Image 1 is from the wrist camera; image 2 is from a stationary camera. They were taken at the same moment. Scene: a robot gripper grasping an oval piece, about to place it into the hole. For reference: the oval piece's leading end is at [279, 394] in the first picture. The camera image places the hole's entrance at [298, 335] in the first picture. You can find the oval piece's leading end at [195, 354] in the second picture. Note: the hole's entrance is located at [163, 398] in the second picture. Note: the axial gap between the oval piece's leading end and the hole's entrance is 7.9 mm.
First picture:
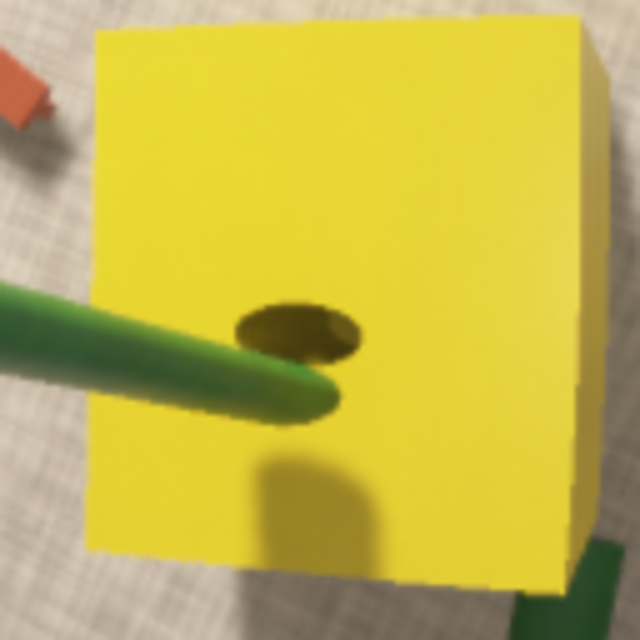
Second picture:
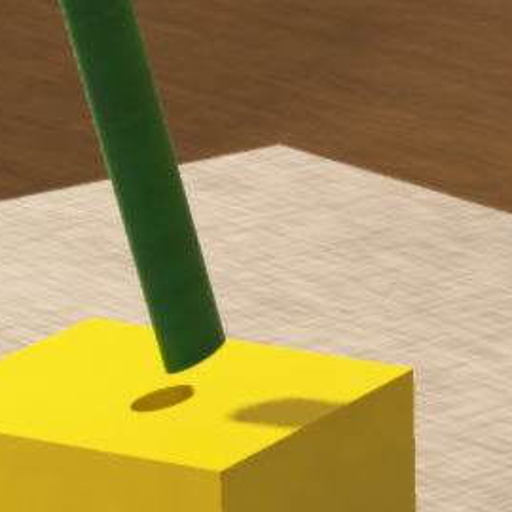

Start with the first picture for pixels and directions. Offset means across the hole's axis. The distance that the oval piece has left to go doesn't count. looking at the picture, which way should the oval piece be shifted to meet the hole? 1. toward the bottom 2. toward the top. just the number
2
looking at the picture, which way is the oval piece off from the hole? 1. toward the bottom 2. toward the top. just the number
1
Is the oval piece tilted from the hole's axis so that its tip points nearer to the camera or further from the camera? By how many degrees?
nearer, 6°
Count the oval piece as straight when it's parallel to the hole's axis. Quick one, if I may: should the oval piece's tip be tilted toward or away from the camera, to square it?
Away
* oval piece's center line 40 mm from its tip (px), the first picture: [79, 347]
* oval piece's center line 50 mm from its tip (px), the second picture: [110, 51]
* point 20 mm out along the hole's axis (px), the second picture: [159, 275]
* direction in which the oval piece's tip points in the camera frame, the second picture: [0.21, 0.91, 0.35]
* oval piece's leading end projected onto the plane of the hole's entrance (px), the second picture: [197, 403]
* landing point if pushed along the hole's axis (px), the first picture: [299, 389]
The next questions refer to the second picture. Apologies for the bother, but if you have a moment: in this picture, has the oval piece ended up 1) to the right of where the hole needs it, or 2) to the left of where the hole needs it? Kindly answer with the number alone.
1
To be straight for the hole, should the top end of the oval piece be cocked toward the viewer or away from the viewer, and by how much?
Away from the viewer, 2°
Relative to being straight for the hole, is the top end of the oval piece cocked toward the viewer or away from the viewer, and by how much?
Toward the viewer, 2°
